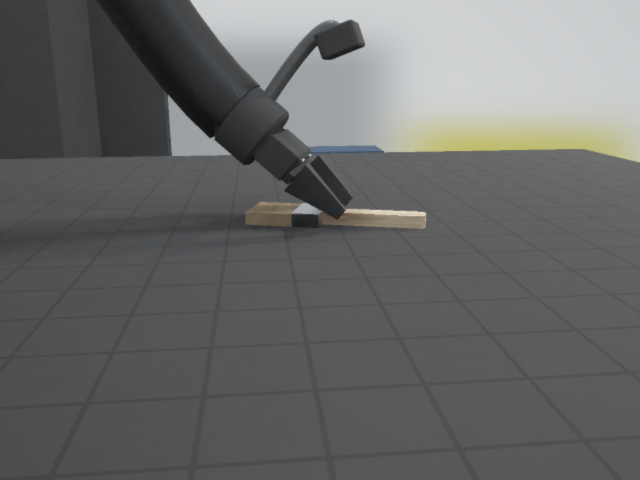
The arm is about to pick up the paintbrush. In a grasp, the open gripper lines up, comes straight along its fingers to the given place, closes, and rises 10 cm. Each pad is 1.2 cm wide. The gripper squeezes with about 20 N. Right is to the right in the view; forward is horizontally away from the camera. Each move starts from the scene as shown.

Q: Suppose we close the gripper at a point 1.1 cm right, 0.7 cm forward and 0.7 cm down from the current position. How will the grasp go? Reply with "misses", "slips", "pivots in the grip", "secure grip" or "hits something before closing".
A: secure grip

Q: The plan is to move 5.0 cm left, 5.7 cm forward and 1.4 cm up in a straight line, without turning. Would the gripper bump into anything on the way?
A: No.

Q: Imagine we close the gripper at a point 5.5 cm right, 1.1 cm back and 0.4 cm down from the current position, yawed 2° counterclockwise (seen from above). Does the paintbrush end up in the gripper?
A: Yes.

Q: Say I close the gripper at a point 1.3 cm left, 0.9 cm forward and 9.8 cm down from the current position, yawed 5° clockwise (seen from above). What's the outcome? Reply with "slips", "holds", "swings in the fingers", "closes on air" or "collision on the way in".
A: collision on the way in

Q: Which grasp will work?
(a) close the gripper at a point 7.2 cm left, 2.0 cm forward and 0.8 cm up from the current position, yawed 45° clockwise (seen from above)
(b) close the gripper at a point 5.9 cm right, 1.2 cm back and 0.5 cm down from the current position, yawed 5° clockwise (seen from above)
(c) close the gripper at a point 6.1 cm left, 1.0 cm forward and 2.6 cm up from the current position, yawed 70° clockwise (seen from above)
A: (b)
